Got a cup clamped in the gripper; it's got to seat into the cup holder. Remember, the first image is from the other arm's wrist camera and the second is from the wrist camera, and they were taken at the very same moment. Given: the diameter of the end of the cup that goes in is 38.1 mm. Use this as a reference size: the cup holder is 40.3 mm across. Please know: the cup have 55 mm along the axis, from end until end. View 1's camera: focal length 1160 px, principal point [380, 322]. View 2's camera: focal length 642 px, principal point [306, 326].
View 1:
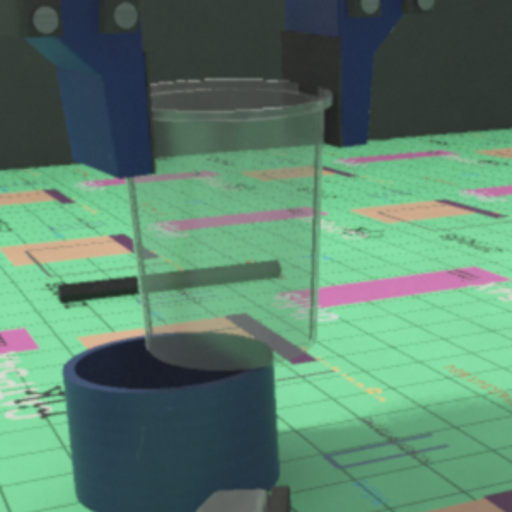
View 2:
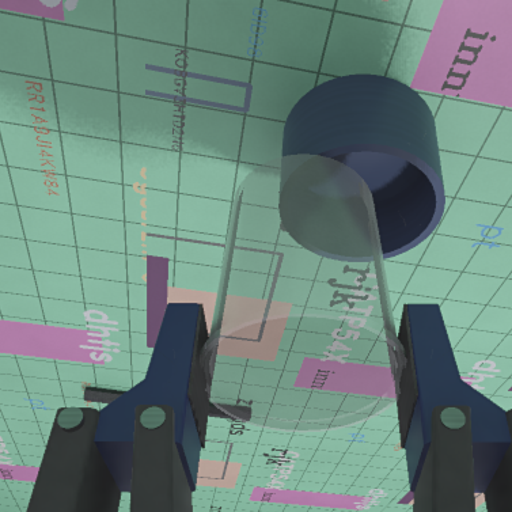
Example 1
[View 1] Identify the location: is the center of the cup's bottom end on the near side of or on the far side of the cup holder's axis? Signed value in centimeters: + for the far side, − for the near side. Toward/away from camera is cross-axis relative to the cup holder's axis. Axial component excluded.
0.71
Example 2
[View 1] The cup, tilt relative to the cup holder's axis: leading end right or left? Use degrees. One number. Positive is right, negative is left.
-0.9
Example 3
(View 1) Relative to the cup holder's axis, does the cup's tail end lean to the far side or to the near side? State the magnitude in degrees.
4.5° to the near side
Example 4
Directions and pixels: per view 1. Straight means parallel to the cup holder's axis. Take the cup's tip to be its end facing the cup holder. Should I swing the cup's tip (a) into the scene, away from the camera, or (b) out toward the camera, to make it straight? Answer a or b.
b
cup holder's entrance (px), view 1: [169, 359]
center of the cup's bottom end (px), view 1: [232, 338]
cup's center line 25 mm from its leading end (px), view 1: [227, 231]
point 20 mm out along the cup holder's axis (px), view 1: [162, 269]
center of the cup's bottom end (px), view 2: [303, 212]
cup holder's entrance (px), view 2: [361, 209]
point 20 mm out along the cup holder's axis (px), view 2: [363, 266]
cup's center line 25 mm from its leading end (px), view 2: [303, 280]
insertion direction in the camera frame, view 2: [0.02, -0.83, 0.56]
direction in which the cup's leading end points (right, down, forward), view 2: [0.00, -0.78, 0.62]
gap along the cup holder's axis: 0.17 cm
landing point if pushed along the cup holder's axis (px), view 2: [303, 207]
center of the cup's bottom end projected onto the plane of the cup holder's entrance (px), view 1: [232, 346]
